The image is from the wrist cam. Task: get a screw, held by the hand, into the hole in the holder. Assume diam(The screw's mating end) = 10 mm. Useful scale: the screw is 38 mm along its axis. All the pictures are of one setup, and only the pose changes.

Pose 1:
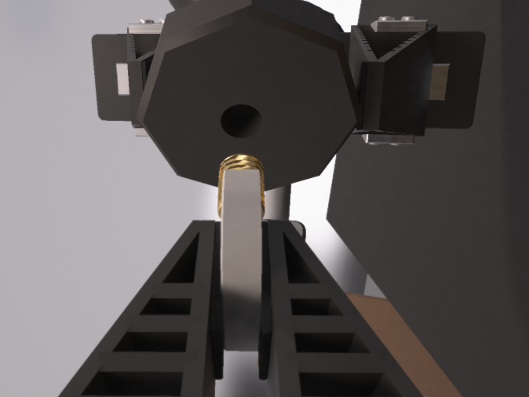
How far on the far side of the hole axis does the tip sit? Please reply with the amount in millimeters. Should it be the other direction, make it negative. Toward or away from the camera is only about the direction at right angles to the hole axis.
0

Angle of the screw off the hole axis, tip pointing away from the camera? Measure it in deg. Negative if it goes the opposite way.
0

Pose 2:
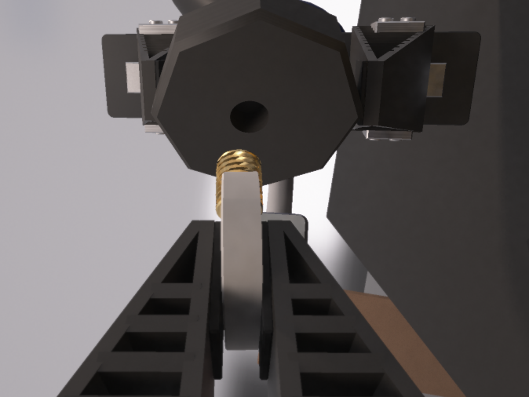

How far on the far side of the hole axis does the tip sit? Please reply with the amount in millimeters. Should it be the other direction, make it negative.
-5

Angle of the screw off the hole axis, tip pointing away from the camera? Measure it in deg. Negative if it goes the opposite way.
-3

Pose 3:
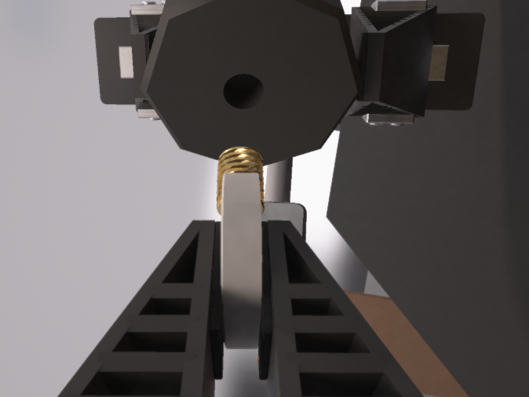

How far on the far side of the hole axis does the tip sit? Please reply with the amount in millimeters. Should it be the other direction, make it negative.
2

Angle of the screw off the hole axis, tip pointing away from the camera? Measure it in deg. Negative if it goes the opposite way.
-6

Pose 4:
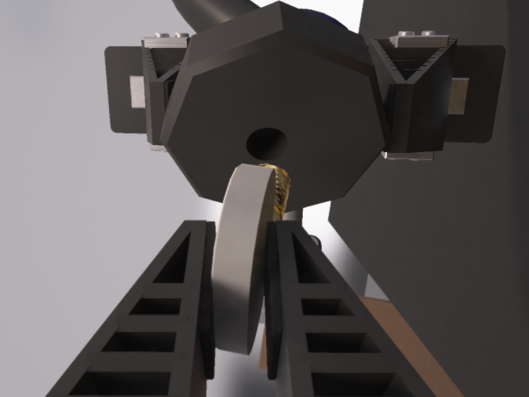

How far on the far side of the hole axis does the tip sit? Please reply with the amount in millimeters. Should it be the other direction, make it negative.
0

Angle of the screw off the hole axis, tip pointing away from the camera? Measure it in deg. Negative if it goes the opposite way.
8

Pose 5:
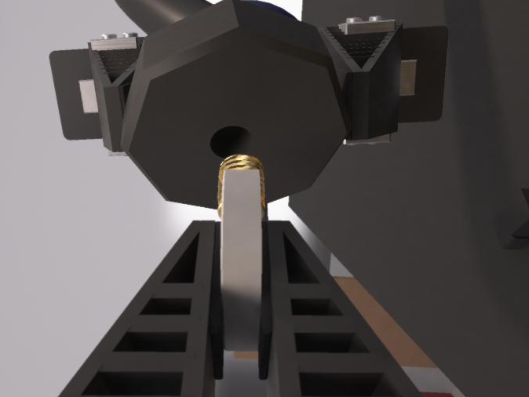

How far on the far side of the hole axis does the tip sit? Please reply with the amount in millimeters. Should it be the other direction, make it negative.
-2

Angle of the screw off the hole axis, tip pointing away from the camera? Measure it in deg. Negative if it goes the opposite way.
2

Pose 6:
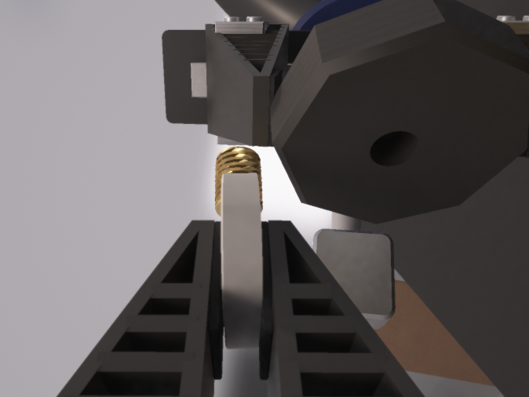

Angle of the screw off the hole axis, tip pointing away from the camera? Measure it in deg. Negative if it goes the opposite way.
-4

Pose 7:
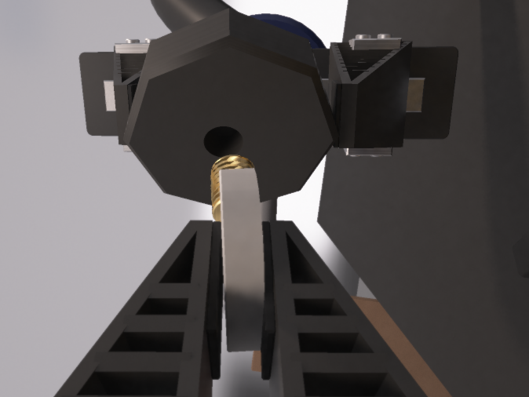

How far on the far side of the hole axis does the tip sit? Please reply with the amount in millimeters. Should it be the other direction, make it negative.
-7

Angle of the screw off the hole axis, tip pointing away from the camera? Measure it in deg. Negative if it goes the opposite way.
1

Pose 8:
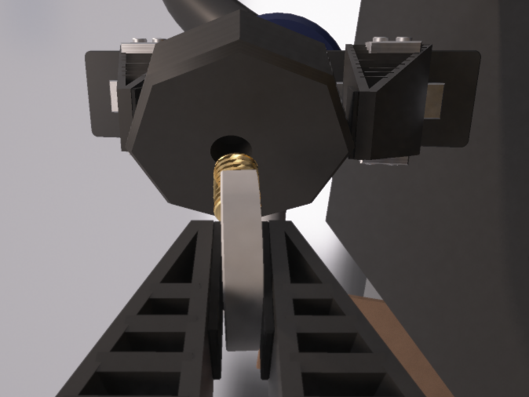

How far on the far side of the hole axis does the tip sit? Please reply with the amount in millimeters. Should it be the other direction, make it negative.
-5

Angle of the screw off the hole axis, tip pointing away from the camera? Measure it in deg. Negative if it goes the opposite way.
-1
